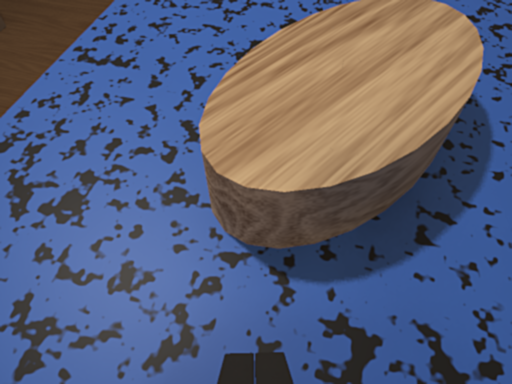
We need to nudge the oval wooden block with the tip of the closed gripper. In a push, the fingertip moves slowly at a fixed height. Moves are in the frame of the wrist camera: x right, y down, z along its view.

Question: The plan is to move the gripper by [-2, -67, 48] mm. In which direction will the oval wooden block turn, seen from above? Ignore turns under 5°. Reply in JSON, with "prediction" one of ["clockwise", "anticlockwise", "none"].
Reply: {"prediction": "clockwise"}

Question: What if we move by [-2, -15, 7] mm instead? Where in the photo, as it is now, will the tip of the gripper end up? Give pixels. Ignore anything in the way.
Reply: [249, 319]
